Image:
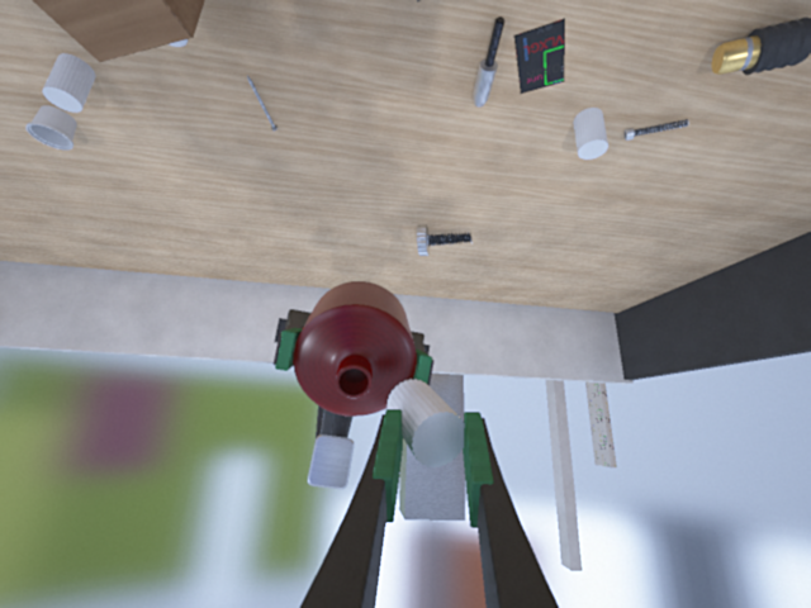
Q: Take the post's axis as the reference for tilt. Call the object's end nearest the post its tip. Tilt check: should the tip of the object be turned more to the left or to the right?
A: right

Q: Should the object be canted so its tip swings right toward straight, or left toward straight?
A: Right

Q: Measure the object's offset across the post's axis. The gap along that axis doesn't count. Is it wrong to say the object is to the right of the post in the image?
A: No

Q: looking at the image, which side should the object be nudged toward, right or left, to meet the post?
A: left

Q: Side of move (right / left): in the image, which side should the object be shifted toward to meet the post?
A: Left

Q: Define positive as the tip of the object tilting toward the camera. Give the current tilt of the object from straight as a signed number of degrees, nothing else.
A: -6

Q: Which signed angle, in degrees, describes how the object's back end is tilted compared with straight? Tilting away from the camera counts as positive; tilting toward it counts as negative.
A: -6°

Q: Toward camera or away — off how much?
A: 9.1 mm away from the camera.

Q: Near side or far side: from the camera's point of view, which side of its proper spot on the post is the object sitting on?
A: Far side

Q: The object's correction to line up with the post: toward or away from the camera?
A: Toward
